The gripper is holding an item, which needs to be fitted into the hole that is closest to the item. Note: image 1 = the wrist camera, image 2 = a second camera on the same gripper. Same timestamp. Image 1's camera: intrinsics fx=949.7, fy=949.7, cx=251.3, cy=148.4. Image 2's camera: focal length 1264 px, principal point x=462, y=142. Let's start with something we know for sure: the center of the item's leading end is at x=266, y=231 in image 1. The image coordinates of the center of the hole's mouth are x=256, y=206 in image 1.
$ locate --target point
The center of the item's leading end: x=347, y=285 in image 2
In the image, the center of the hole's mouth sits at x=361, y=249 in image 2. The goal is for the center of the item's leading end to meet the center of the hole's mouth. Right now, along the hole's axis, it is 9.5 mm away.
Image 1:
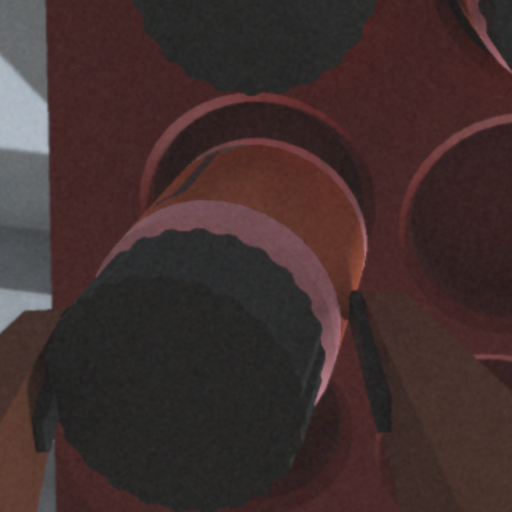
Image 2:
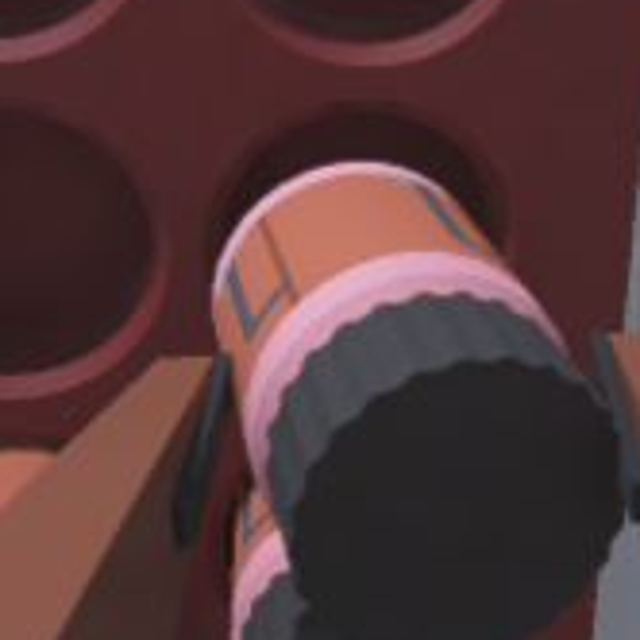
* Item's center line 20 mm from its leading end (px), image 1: x=231, y=292
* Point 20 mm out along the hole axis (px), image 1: x=244, y=261
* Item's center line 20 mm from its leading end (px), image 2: x=391, y=370
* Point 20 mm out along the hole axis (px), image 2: x=375, y=326
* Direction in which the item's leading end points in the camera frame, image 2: [-0.29, -0.31, 0.90]
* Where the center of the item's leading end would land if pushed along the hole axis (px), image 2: x=342, y=250
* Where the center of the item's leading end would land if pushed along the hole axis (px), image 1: x=270, y=207

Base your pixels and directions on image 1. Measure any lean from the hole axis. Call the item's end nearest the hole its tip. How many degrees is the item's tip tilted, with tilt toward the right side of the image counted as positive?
9°

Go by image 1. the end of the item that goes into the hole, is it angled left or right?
right

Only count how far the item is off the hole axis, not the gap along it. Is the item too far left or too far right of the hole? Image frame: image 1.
right

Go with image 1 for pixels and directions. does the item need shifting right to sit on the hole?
no

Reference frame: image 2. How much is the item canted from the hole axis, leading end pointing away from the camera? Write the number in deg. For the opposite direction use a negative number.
-1
